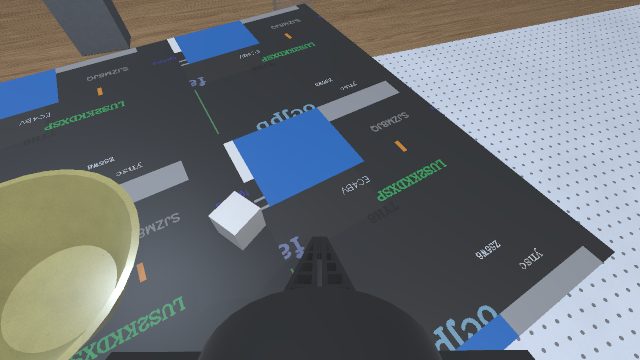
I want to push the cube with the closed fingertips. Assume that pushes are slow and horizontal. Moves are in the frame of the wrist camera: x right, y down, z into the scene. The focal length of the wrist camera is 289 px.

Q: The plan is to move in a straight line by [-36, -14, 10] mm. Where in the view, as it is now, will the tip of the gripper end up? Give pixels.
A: [260, 213]

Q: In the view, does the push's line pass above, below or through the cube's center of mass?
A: Above it

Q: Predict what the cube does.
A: It slides, and turns counterclockwise by about 15° (seen from above).
